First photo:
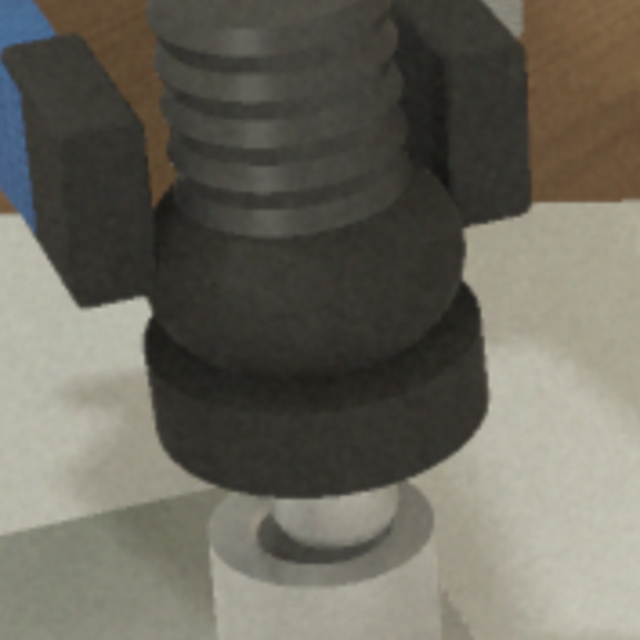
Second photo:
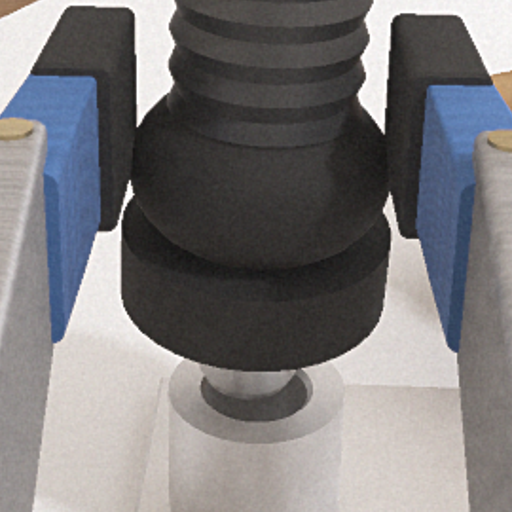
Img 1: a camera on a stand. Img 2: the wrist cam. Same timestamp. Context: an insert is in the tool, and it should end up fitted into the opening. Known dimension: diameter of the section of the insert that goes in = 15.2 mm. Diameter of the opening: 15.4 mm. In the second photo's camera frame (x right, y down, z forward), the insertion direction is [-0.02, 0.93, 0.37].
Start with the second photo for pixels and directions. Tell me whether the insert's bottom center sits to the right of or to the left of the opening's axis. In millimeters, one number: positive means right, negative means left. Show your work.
Bottom at (247, 372), opening at (256, 386)
Gap along the axis ≈ 1.4 mm
Pushed straight in, it lands at (246, 380)
Its miss has a component of 10.0 px left
Scale that way ≈ 6.55 px/mm
Offset = 10.0 / 6.55 = 1.5 mm
Answer: -1.5
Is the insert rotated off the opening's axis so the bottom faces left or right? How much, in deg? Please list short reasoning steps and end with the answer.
Bottom at (247, 372)
50 mm back along its center line: (266, 70)
If it were straight, that would be at (253, 65)
The difference has a component of 13.5 px right
At about 7.33 px/mm, that's 13.5 / 7.33 = 1.8 mm
Its back end leans asin(1.8 / 50) = 2° that way, so its bottom points left
Answer: Left, 2°
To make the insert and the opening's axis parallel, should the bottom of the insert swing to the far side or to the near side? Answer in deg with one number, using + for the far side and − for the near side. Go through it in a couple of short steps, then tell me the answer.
Bottom at (247, 372)
50 mm back along its center line: (266, 70)
If it were straight, that would be at (253, 65)
The difference has a component of 4.9 px to the near side
At about 2.53 px/mm, that's 4.9 / 2.53 = 1.9 mm
Its back end leans asin(1.9 / 50) = 2° that way, so its bottom points to the far side
Answer: -2
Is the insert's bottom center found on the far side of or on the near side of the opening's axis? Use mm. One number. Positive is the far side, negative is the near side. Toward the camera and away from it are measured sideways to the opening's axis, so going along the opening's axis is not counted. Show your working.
The second photo: bottom at (247, 372), opening at (256, 386)
The first photo: bottom at (337, 518), opening at (321, 524)
Let g be the gap along the axis, d the offset away from the second photo's camera, and s the offset to the right in the second photo
s ≈ -1.5 mm
In the second photo it looks 2.1 mm out along the axis: 0.81 g + 0.58 d = 2.1
In the first photo it looks 0.5 mm out along the axis: 0.83 g - 0.53 d - 0.16 s = 0.5
Solving: g = 1.4 mm, d = 1.7 mm
Answer: +1.7
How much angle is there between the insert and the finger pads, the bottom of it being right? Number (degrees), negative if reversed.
-2
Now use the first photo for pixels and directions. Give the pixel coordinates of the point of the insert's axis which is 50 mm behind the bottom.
(288, 141)
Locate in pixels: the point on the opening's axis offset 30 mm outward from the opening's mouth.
(304, 307)
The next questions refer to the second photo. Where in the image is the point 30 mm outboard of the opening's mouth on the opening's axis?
(261, 210)
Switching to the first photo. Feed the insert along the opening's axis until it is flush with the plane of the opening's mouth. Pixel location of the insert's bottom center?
(338, 528)
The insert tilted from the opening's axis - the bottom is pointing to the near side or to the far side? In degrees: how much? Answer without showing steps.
Near side, 2°
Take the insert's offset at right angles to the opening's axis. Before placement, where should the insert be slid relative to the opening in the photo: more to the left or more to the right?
It should be slid more to the left.
